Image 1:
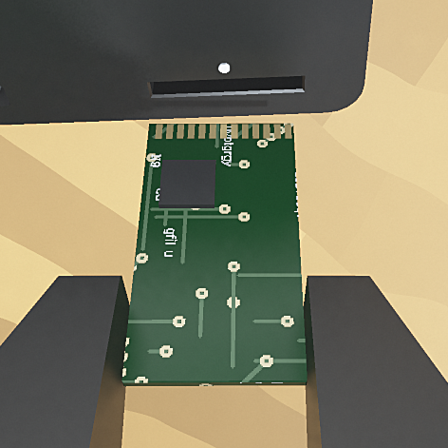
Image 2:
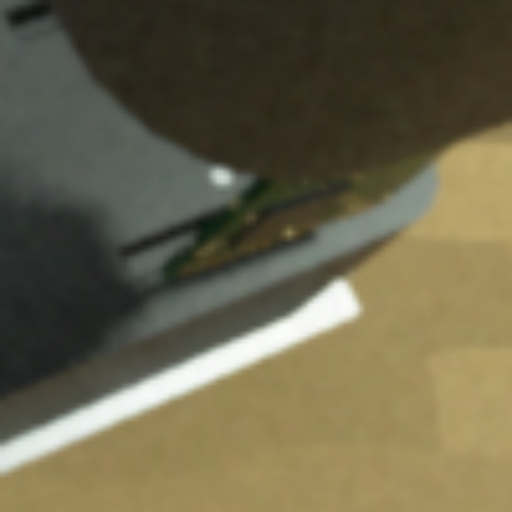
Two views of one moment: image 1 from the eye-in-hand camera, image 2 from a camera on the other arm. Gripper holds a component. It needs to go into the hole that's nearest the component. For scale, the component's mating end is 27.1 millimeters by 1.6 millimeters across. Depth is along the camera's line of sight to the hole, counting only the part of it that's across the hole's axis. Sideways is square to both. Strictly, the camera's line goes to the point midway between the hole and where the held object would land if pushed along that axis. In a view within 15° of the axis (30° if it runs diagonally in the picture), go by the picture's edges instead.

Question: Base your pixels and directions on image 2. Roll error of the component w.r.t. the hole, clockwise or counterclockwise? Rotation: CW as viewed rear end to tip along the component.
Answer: Clockwise
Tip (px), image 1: (221, 125)
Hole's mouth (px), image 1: (226, 87)
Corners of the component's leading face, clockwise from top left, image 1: (149, 122), (293, 122), (293, 128), (150, 128)
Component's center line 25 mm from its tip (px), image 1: (218, 234)
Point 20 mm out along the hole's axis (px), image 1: (224, 167)
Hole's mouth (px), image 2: (240, 218)
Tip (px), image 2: (270, 237)
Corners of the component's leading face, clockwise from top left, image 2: (157, 268), (371, 194), (378, 207), (163, 282)
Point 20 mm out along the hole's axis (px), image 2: (314, 149)
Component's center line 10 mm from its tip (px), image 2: (309, 204)
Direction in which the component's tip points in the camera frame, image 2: [-0.37, 0.45, 0.81]
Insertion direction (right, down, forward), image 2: [-0.36, 0.46, 0.81]
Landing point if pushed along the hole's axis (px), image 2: (249, 256)
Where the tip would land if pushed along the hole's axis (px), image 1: (222, 103)
